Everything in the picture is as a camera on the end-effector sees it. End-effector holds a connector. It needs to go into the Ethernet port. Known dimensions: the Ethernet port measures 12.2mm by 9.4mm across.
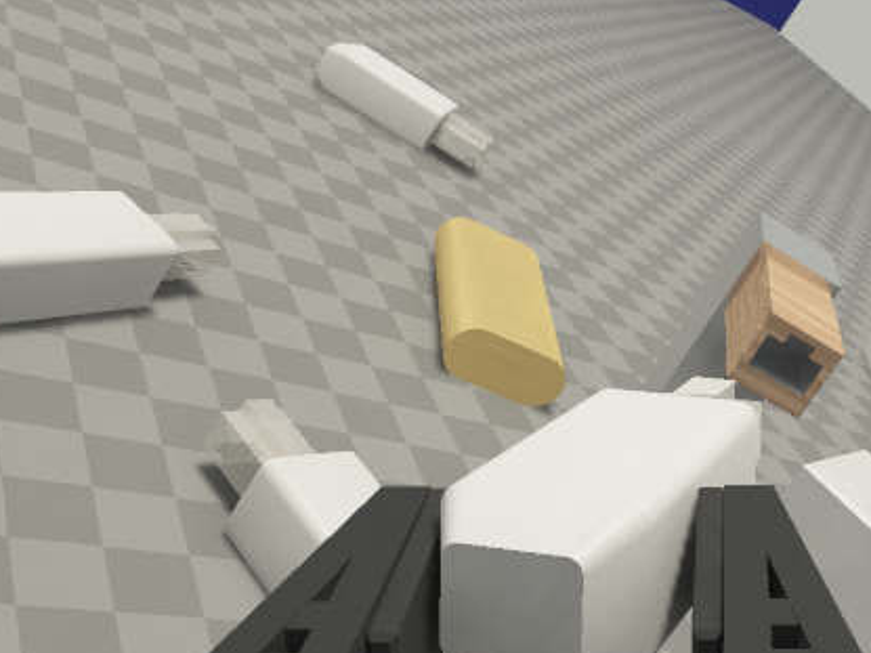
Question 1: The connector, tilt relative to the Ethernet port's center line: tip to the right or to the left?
Right
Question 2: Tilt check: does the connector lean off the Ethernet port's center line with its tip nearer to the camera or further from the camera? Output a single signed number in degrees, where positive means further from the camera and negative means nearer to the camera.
11
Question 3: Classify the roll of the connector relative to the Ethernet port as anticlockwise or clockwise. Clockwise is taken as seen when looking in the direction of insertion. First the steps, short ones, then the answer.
Across its tip, its midline runs from (667, 419) to (761, 429)
Matched to the Ethernet port, that would run from (675, 394) to (753, 454)
So it's rolled about 32° anticlockwise
Answer: Anticlockwise
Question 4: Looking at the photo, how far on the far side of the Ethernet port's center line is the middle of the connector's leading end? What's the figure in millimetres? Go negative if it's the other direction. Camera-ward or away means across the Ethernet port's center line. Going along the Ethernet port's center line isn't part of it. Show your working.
Tip at (713, 424), Ethernet port at (785, 365)
Gap along the axis ≈ 83.8 mm
Pushed straight in, it lands at (717, 221)
Its miss has a component of 148.8 px nearer to the camera
Scale that way ≈ 5.19 px/mm
Offset = 148.8 / 5.19 = 28.7 mm
Answer: -28.7
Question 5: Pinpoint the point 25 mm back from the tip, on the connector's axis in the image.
(641, 489)
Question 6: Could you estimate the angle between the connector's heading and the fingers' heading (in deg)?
19
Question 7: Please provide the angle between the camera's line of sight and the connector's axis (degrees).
22
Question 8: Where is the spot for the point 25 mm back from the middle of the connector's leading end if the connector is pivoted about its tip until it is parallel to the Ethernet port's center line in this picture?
(712, 534)
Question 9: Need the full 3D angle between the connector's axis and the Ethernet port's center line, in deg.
19
